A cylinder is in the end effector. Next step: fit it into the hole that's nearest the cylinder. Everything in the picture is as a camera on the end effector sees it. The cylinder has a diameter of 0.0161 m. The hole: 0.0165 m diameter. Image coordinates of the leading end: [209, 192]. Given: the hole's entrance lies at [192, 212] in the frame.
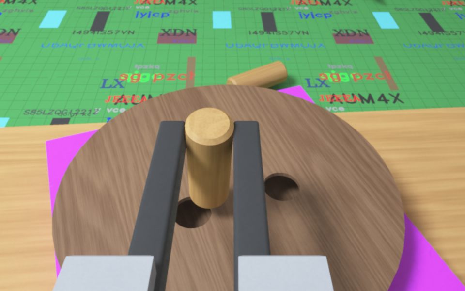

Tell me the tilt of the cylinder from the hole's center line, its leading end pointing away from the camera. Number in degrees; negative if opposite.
8.4
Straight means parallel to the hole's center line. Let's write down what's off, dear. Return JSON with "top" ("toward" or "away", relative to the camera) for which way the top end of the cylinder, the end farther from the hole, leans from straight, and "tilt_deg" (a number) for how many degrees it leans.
{"top": "toward", "tilt_deg": 8.4}
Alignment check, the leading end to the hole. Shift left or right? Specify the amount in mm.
left, 7.5 mm
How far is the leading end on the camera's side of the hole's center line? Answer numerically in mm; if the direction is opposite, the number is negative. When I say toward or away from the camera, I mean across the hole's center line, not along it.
-2.0
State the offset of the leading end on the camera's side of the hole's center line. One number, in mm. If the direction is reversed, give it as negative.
-2.0
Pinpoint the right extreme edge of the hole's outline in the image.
[211, 210]
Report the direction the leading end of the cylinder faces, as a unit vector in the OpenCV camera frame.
[-0.05, 0.60, 0.80]
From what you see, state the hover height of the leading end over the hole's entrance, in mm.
9.6 mm
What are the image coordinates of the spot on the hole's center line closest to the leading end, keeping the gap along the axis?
[190, 197]
